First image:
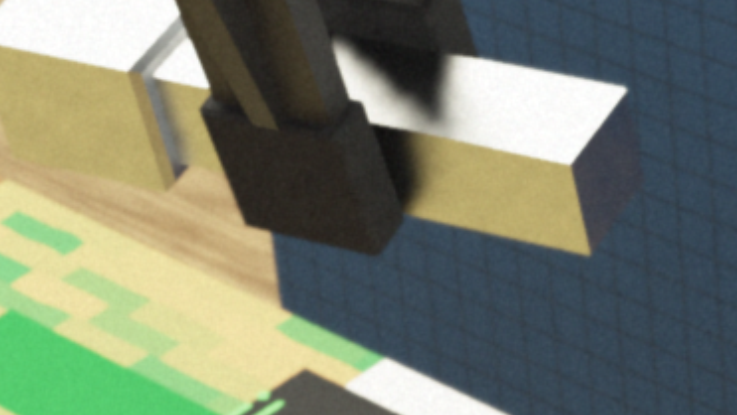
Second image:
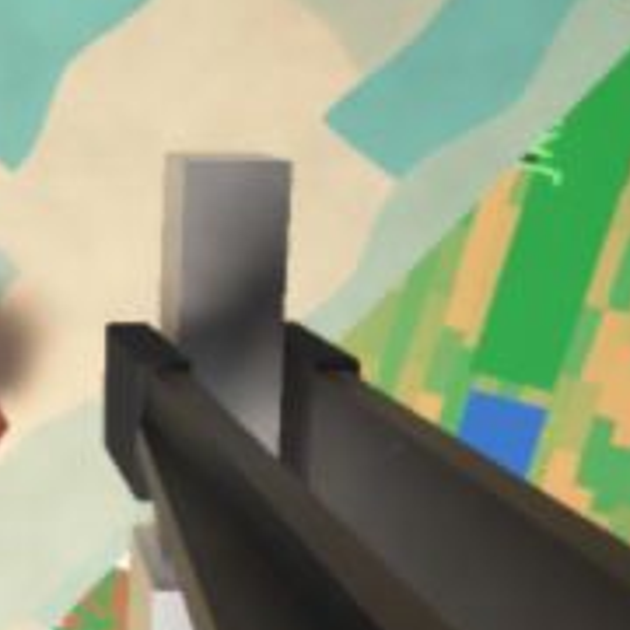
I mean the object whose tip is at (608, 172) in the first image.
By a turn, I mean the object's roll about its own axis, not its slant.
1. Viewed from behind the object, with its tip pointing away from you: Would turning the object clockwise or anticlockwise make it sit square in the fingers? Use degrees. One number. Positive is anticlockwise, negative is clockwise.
-5
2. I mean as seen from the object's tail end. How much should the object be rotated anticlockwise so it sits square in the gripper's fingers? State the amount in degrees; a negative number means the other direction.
-5
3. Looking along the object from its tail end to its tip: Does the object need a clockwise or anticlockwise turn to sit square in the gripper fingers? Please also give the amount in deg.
5 deg clockwise
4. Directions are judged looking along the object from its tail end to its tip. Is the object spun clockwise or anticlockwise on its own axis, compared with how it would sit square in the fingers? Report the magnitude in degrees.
5 deg anticlockwise
